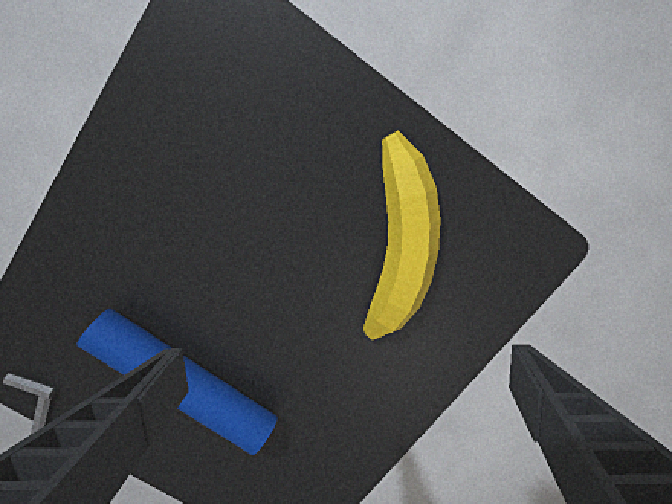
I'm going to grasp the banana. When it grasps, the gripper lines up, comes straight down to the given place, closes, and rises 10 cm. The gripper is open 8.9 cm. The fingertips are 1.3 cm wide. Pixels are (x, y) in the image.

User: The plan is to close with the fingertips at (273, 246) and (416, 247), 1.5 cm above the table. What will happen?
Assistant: A finger hits the banana on the way in.
